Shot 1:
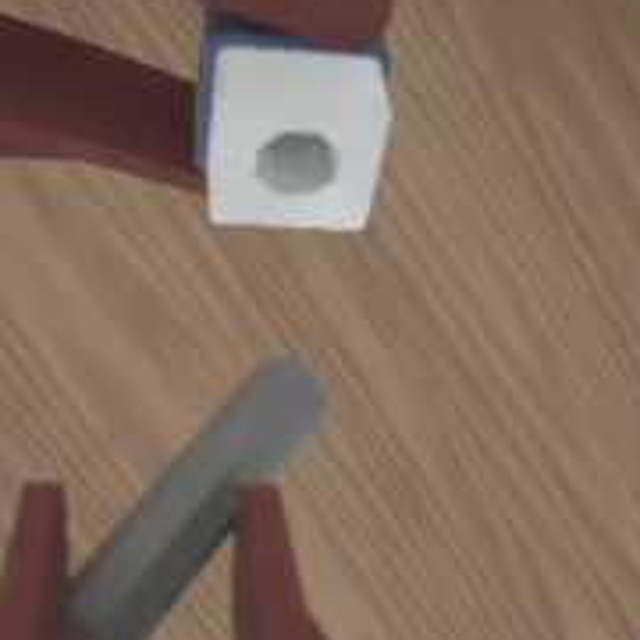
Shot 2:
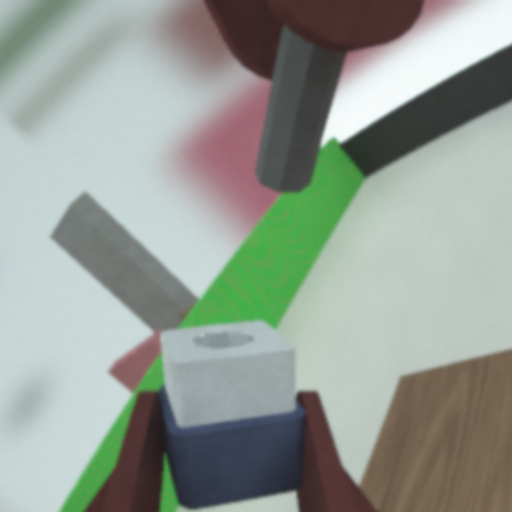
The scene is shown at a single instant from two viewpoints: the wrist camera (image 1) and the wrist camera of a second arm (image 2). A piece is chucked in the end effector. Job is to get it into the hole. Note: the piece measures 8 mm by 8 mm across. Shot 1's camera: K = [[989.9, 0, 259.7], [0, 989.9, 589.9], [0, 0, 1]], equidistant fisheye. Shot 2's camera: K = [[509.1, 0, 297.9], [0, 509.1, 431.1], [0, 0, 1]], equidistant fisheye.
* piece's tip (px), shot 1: (293, 387)
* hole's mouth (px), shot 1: (296, 165)
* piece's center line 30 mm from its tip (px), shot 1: (116, 599)
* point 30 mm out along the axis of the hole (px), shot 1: (319, 365)
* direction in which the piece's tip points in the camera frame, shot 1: [0.53, -0.72, 0.45]
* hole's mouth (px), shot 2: (223, 339)
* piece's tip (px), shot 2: (282, 179)
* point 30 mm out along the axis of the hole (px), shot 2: (218, 146)
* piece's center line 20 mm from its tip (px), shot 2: (310, 58)
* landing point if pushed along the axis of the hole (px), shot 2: (282, 334)
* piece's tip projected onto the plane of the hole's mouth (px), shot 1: (279, 227)
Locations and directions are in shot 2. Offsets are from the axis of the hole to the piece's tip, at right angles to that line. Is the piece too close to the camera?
No.
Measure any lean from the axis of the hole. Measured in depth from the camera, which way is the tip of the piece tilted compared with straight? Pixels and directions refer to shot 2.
Away from the camera
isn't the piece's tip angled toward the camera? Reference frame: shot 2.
no
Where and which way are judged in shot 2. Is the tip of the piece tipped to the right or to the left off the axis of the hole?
left
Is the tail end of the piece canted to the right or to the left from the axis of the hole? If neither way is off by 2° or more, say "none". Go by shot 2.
right
